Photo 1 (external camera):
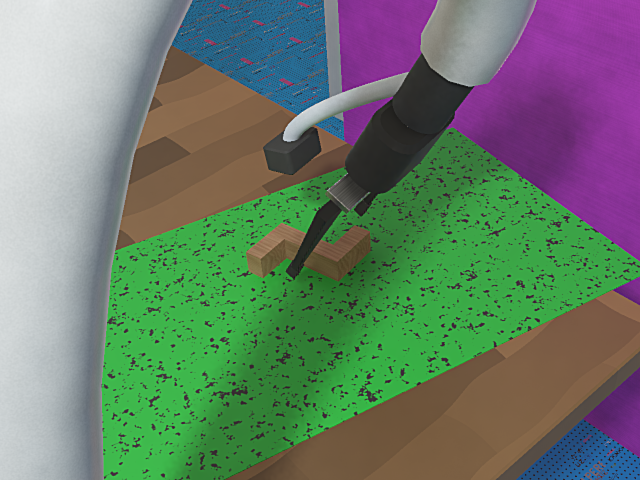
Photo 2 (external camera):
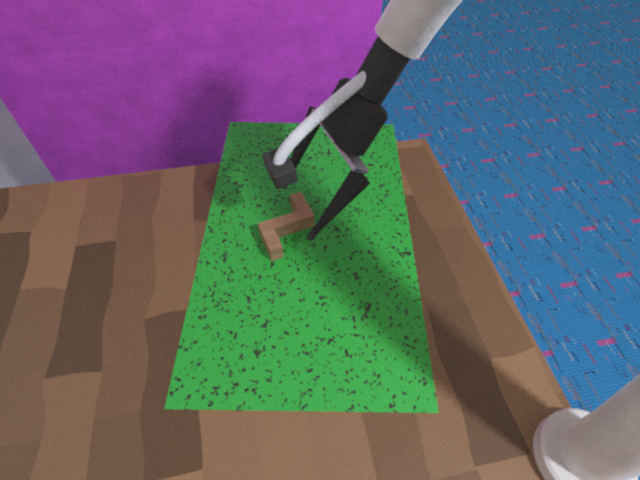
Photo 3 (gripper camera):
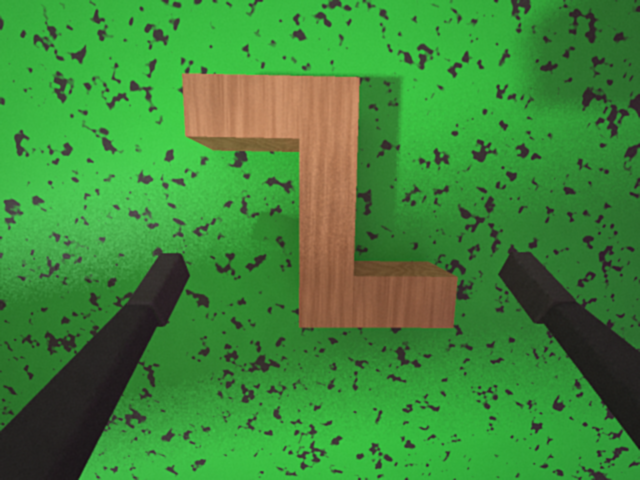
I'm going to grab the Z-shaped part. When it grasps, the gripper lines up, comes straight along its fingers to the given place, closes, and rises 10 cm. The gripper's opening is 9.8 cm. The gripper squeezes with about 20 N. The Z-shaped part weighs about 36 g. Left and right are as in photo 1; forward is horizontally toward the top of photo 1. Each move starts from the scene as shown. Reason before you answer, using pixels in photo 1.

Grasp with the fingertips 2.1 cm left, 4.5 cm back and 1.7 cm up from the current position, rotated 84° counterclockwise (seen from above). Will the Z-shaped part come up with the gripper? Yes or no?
Open fingertips: (261, 237) and (344, 283)
Their height above the table: 4.4 cm
Way in: clear.
Between the pads: nothing. They close 3.9 cm to the side of it.
Answer: No

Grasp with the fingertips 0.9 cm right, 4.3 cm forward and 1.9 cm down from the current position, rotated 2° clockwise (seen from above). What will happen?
Open fingertips: (304, 254) and (366, 203)
Their height above the table: 0.8 cm
Way in: a finger hits the Z-shaped part at (311, 251).
Answer: A finger hits the Z-shaped part on the way in.

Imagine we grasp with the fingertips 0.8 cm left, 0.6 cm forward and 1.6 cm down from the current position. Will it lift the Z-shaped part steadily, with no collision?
Open fingertips: (286, 281) and (349, 224)
Their height above the table: 1.1 cm
Way in: clear.
The fingers overlap it by 1.7 cm from their tips.
Width at the pads: 1.8 cm
Once gripped, the pads press on it head-on.
Weight: about 36 g
Center of mass: (309, 251)
The pads can hold that.
Answer: Yes.

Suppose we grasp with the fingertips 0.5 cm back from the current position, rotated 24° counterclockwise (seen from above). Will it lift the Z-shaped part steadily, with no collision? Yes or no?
Open fingertips: (313, 280) and (337, 212)
Their height above the table: 2.7 cm
Way in: clear.
Between the pads: nothing. They close 0.2 cm short of it.
Answer: No

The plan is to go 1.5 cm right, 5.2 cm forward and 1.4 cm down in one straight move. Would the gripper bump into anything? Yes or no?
Path of the gripper's tip: (326, 241) to (342, 217)
Height above the table: 2.7 cm to 1.3 cm
After 3.9 cm, a finger hits the Z-shaped part at (313, 251).
Answer: Yes
